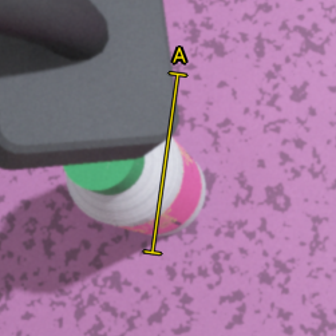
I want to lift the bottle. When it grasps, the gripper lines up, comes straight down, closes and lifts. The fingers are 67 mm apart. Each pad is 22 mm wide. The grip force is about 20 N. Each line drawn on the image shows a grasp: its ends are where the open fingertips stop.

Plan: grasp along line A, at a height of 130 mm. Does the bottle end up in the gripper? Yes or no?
No
